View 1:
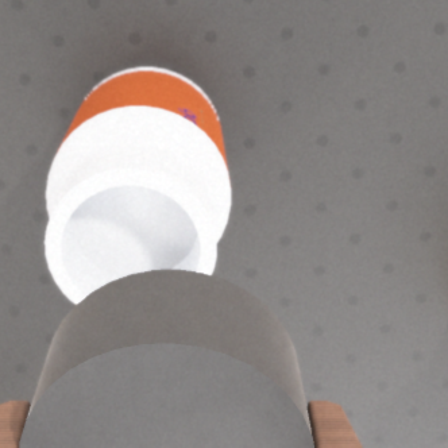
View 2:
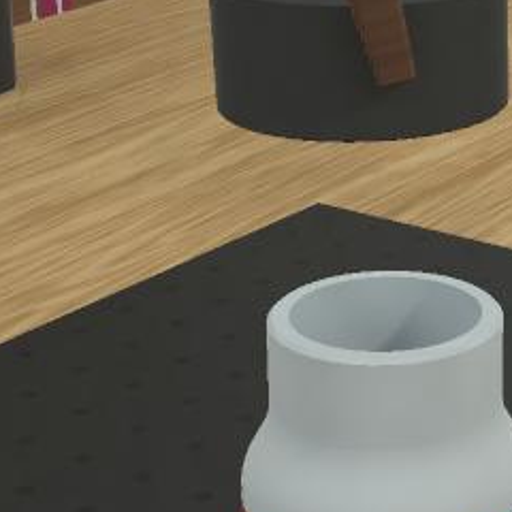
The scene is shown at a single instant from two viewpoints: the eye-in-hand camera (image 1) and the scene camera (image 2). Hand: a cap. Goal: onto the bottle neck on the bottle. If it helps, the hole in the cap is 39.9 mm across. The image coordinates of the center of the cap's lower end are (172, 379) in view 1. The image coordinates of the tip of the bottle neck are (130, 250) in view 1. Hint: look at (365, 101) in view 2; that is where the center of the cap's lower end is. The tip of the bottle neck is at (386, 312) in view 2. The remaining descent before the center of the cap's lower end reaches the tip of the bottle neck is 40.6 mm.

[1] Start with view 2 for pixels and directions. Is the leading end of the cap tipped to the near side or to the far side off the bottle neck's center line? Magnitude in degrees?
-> Near side, 1°
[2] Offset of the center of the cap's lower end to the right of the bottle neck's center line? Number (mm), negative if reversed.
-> -2.9
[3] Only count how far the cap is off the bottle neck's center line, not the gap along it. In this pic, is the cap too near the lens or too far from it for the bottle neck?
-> Too near
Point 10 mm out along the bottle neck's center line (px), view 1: (127, 272)
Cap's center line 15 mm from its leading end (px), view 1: (168, 443)
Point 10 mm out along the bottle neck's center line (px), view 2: (385, 257)
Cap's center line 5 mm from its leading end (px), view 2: (364, 70)
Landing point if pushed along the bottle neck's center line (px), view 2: (368, 338)
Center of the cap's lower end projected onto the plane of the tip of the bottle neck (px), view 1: (175, 266)
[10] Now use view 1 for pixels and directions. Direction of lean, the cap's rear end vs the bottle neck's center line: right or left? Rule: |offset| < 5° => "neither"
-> neither
